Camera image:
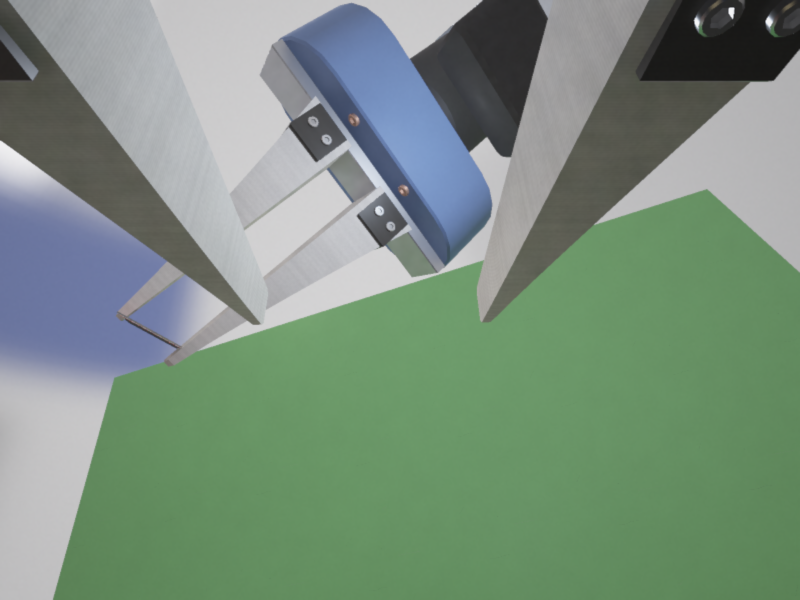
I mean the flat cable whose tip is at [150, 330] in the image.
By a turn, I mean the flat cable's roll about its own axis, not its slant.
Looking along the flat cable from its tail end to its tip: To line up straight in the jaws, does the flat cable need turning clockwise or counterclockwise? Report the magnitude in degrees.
15° counterclockwise
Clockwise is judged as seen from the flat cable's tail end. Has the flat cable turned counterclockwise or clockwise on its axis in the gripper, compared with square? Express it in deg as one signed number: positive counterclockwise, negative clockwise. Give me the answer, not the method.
-15
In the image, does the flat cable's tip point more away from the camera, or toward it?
toward
